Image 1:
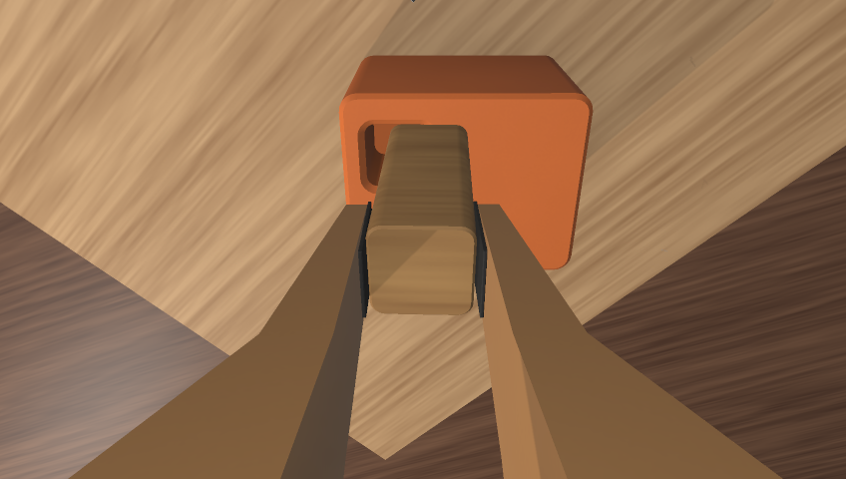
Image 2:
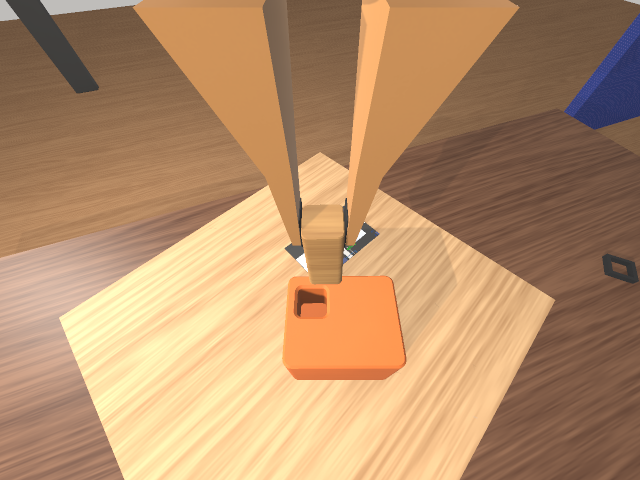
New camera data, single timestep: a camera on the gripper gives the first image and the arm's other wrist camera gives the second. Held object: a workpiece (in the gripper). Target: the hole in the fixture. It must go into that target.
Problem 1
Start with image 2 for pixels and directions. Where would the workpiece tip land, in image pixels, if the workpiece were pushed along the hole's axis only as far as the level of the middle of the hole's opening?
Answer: [325, 287]
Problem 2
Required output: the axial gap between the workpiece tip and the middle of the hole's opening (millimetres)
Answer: 26.5 mm
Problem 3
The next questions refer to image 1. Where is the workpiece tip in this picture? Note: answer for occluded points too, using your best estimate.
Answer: [428, 160]
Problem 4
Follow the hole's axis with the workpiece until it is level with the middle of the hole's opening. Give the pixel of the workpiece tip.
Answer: [429, 127]
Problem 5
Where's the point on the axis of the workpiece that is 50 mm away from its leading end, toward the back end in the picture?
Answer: [421, 269]
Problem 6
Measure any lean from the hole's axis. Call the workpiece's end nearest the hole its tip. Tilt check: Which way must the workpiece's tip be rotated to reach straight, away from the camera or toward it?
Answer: The tip must be rotated 2.1° away from the camera.
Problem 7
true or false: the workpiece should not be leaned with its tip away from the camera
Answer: false
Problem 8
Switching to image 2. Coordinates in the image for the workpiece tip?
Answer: [325, 270]
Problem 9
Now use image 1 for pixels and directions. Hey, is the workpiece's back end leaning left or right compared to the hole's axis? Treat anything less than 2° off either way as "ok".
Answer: ok
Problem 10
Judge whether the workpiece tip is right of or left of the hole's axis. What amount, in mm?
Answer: Right, 8.6 mm
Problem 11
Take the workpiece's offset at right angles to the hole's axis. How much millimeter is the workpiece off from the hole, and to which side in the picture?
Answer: 8.6 mm to the right
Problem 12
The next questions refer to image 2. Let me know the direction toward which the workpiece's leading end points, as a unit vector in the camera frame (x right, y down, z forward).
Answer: [0.04, 0.54, 0.84]
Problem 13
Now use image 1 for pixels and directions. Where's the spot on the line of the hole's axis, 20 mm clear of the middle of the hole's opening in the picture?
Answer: [394, 184]
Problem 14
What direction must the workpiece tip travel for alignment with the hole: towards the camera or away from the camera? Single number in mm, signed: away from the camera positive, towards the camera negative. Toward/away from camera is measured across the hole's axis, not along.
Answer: 10.5
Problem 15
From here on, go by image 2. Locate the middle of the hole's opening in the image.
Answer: [311, 301]
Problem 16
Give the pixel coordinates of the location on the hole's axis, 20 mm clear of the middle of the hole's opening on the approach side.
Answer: [310, 289]
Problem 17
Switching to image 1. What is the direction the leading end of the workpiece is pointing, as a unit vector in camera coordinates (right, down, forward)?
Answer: [0.04, -0.53, 0.85]
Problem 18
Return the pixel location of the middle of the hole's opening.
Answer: [398, 158]
